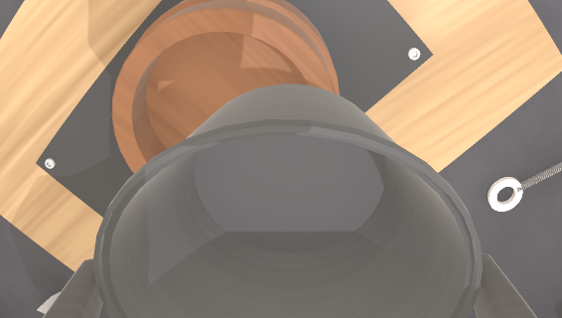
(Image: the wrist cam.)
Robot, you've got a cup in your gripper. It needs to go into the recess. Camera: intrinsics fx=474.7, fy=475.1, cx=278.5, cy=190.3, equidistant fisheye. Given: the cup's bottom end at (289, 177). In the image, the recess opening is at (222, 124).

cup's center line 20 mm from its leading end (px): (288, 226)
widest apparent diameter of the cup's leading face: 198 px
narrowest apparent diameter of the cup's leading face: 167 px
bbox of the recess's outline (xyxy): [131, 32, 316, 203]
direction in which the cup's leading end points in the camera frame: [0.03, -0.56, 0.83]
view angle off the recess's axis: 24°
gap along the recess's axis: 25.0 mm
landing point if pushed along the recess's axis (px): (289, 137)
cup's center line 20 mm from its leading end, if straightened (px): (290, 222)

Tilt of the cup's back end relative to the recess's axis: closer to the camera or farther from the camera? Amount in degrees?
4° farther

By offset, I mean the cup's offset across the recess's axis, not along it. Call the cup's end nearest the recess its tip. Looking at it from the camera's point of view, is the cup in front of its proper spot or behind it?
behind

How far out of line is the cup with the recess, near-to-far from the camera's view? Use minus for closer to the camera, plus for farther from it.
+1.4 mm
